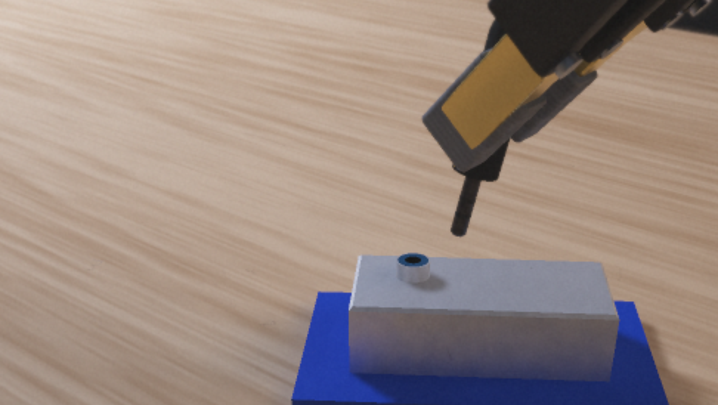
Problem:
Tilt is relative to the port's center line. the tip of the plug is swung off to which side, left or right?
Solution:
left

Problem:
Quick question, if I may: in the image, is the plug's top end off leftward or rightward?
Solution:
It is off 12° rightward.

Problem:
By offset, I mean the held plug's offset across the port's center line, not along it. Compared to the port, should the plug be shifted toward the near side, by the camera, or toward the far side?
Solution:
Toward the far side, 5.5 mm.

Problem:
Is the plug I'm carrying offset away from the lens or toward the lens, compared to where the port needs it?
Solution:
It's offset toward the lens.

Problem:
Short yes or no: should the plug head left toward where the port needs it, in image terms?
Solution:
Yes

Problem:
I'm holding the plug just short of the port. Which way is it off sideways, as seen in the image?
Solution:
Right.

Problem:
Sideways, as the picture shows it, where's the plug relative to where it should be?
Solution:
Too far right
